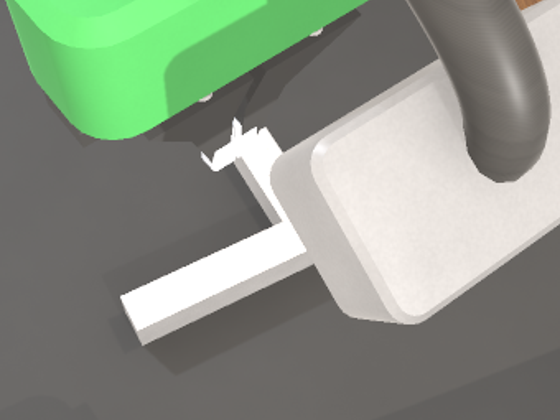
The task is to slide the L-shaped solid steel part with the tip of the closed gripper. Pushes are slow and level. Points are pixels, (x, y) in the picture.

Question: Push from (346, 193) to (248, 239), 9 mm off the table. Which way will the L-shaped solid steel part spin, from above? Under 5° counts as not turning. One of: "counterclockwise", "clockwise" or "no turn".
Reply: no turn
